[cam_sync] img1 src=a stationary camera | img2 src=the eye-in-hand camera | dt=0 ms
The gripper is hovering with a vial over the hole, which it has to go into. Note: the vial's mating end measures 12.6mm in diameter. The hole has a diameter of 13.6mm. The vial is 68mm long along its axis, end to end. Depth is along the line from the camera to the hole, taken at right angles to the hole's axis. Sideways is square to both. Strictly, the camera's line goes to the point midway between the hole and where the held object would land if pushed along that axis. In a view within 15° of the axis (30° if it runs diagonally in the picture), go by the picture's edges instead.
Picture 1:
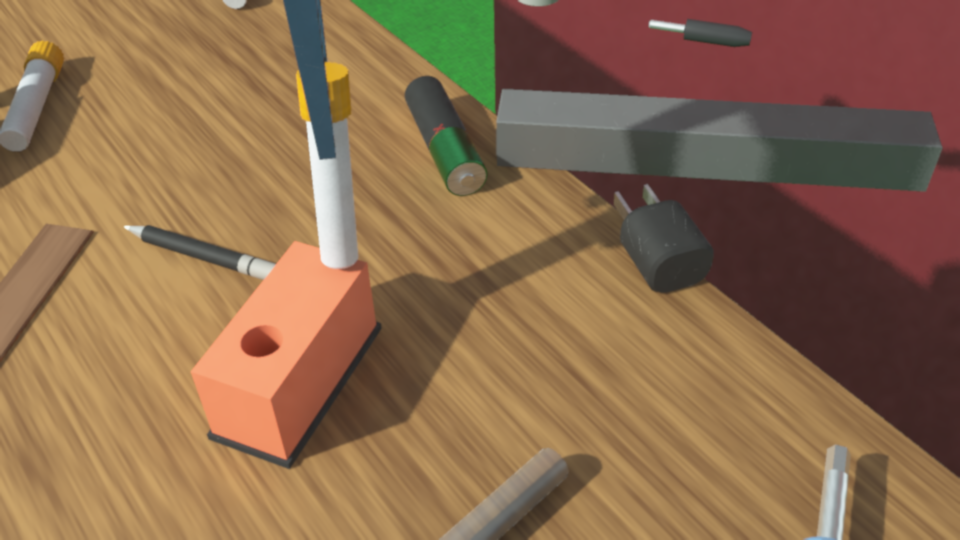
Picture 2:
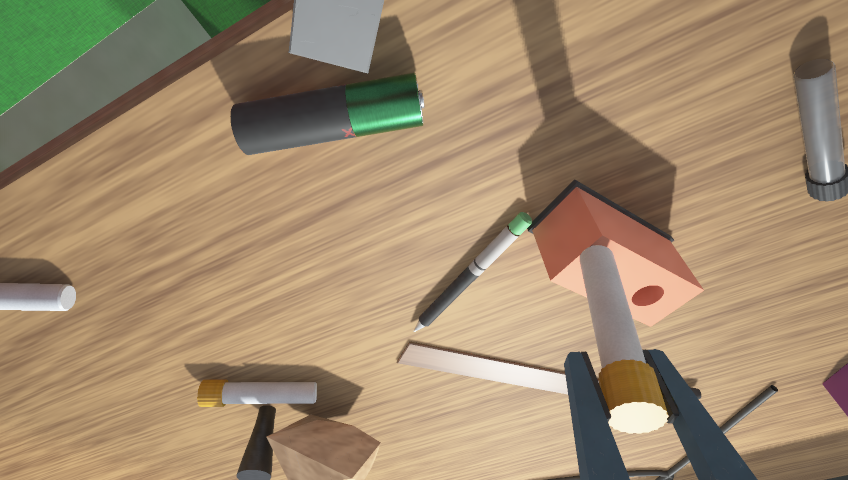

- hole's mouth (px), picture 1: [261, 341]
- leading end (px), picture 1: [340, 259]
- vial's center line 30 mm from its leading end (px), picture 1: [332, 182]
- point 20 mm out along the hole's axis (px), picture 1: [250, 297]
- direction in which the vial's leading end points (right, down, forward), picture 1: [0.00, 0.83, 0.56]
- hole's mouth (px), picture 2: [647, 295]
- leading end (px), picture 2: [595, 256]
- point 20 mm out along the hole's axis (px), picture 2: [668, 333]
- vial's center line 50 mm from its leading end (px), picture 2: [622, 363]
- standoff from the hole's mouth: 2.1 mm
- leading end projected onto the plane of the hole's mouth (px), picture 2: [594, 252]
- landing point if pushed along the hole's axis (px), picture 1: [340, 264]
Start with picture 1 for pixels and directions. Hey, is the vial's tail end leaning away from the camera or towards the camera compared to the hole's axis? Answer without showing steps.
away
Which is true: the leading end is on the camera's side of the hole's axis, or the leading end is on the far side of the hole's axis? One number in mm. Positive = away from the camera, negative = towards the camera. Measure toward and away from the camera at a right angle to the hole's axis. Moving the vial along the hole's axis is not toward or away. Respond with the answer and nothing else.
27.3
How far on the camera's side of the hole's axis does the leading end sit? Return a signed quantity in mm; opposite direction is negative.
-27.3
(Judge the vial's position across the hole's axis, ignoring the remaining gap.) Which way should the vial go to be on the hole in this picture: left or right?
left
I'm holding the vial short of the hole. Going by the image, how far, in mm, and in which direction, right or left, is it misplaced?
30.3 mm, right
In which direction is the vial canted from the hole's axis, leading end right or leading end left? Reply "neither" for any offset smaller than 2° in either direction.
left
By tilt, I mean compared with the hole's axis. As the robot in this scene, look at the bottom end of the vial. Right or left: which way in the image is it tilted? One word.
left
